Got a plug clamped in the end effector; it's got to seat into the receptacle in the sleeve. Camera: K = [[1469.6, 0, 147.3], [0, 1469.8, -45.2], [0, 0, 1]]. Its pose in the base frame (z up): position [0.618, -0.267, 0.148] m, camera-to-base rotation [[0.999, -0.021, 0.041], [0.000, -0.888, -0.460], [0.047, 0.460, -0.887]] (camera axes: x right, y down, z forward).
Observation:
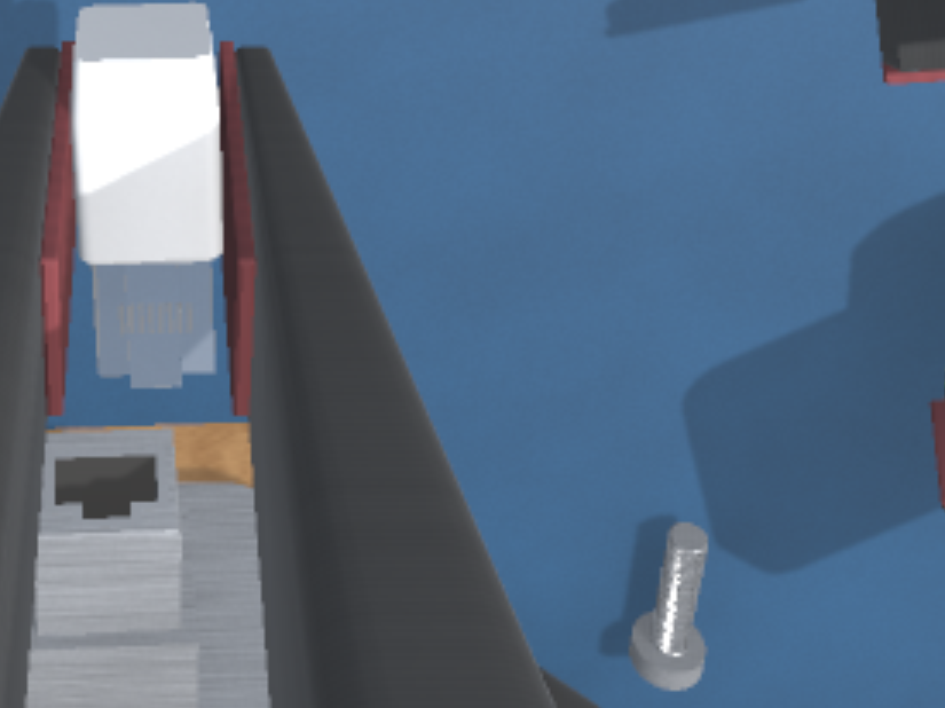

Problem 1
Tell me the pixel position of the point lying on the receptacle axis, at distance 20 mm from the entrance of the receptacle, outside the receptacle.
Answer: [103, 347]
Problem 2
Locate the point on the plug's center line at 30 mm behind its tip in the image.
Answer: [144, 86]
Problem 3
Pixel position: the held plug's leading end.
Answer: [156, 356]
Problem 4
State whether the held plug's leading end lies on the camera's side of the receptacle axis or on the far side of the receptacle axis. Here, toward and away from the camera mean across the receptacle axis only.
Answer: camera's side
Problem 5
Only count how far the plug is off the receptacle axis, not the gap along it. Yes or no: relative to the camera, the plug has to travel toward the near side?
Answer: No
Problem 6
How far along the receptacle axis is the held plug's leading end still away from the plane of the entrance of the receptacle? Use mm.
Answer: 28.1 mm
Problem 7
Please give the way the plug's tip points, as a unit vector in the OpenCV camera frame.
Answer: [0.04, 0.94, 0.34]
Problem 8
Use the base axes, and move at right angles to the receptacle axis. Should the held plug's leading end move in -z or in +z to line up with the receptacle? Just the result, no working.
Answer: -z
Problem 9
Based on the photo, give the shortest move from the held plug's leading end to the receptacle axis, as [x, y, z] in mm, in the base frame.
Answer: [-5.3, 0.0, -10.3]
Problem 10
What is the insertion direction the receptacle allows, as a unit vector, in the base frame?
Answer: [0.00, -1.00, 0.00]
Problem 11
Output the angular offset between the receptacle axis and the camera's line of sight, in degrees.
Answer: 43°
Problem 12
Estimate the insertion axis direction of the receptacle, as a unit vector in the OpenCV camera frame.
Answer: [0.00, 0.89, 0.46]
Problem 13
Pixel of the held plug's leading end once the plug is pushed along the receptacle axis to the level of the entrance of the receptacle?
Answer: [155, 550]
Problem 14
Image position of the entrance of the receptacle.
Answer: [105, 479]
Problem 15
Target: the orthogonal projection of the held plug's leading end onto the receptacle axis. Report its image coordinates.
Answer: [102, 290]
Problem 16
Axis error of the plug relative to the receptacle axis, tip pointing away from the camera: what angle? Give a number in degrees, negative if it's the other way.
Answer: -8
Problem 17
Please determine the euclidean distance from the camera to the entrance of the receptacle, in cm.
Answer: 18.1 cm
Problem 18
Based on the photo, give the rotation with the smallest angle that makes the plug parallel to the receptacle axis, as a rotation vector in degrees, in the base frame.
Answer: [8, 0, -2]
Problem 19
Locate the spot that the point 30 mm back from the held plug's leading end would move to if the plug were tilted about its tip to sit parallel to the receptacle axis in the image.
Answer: [157, 107]
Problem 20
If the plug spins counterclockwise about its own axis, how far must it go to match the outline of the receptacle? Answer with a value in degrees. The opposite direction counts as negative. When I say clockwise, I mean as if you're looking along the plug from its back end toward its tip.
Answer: 3
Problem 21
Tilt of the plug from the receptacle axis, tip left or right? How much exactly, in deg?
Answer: right, 2°
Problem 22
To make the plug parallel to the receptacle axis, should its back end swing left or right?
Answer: right
